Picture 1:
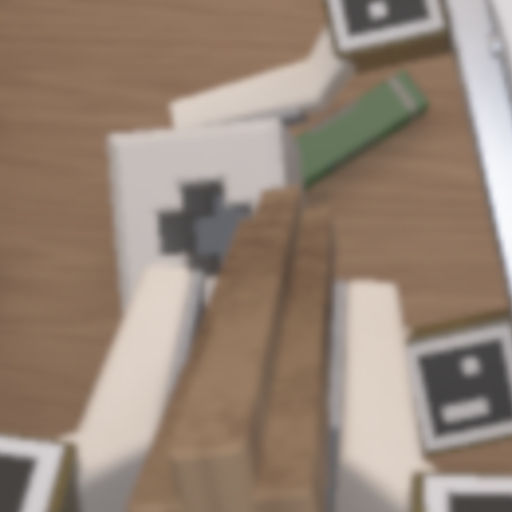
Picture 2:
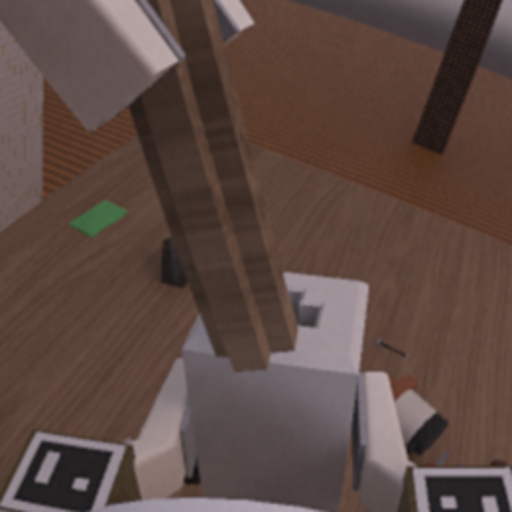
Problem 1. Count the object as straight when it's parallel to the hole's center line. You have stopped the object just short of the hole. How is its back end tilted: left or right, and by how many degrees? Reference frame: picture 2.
Left, 13.8°
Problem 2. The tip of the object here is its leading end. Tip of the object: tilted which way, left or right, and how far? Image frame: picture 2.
13.8° to the right
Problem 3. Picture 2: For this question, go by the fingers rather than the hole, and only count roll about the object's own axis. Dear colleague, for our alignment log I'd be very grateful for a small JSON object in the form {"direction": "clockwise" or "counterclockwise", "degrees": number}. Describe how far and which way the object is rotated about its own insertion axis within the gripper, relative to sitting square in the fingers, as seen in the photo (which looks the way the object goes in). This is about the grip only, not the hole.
{"direction": "counterclockwise", "degrees": 13.3}
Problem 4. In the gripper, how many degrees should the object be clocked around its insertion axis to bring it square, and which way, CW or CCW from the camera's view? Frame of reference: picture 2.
13.3° CW
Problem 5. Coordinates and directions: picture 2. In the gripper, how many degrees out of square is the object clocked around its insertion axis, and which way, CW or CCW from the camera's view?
13.3° CCW
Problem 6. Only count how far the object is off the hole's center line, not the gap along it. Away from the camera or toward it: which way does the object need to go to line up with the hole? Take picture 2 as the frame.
away
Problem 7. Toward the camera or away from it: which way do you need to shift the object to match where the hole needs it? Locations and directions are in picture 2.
Away
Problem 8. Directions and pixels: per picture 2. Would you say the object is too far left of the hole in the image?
Yes
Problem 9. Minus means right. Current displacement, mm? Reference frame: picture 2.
3.2 mm
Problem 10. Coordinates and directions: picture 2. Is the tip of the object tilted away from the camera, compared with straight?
No
